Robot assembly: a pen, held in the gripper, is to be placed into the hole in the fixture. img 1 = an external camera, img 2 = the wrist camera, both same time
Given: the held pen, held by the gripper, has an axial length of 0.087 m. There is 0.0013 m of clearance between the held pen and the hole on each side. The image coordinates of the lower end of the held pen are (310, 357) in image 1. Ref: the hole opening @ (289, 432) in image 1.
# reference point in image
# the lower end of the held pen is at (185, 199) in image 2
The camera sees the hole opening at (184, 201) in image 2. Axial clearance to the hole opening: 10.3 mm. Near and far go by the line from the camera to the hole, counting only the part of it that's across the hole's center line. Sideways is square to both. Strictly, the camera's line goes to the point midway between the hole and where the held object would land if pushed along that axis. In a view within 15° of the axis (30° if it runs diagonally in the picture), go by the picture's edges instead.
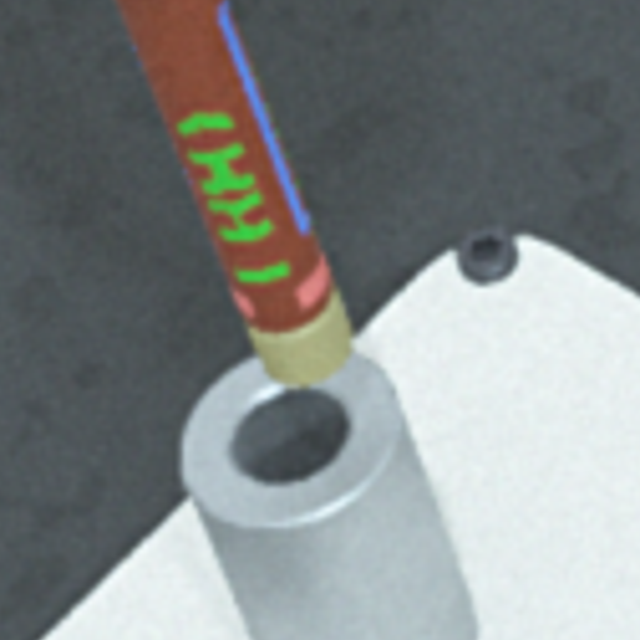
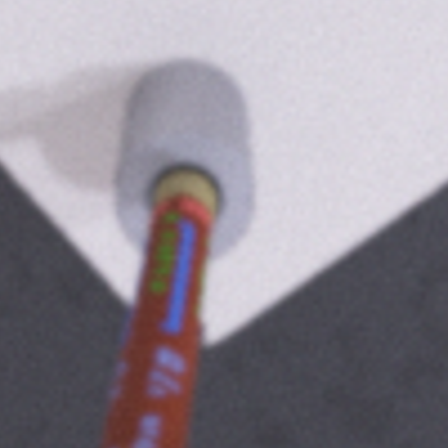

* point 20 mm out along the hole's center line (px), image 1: (239, 304)
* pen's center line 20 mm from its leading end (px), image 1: (256, 217)
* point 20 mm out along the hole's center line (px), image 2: (182, 255)
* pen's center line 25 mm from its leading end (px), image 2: (172, 275)
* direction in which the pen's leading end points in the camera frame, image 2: [0.08, -0.58, 0.81]
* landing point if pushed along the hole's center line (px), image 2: (186, 173)
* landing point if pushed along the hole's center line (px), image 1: (335, 422)
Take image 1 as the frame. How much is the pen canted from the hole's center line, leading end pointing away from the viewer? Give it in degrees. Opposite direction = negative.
-3.4
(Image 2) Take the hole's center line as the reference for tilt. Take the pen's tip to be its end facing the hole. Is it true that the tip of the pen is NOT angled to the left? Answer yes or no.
yes
